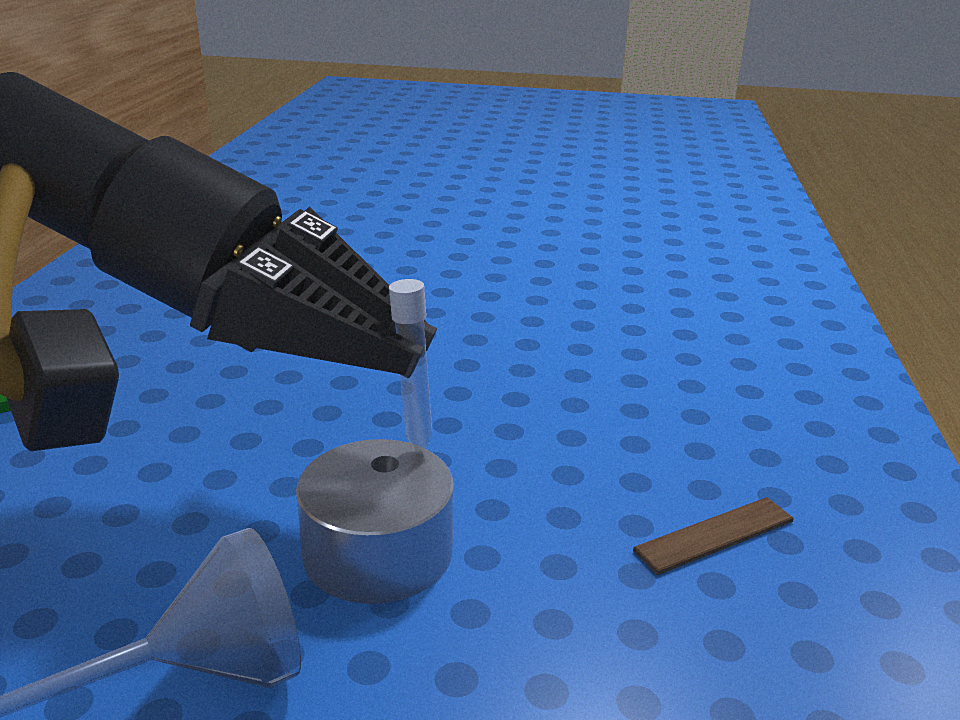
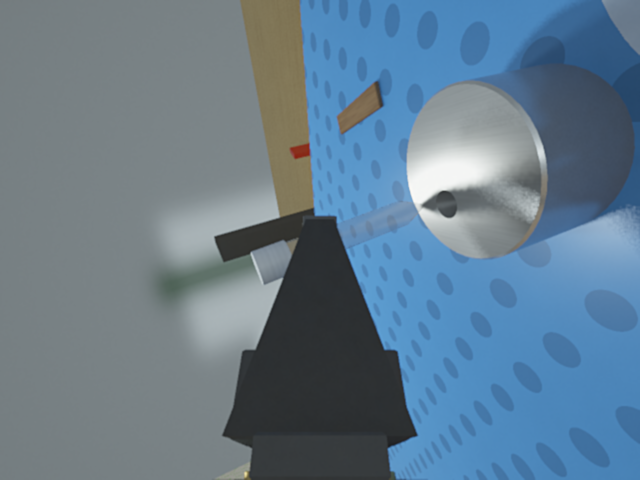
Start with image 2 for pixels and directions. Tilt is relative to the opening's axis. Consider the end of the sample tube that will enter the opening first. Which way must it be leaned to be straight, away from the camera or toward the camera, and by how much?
Toward the camera, 2°

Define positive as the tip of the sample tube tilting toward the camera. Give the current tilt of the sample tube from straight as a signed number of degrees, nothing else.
-2

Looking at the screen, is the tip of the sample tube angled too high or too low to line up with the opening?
Too high

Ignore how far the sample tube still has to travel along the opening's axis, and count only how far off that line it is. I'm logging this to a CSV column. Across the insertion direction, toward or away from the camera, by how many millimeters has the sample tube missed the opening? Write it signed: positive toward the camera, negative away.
-17.1

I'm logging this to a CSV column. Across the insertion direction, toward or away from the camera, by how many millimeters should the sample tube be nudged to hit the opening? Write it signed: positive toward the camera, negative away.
17.1

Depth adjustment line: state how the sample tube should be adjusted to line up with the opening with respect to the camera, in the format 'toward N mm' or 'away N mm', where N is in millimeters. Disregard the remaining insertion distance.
toward 17.1 mm
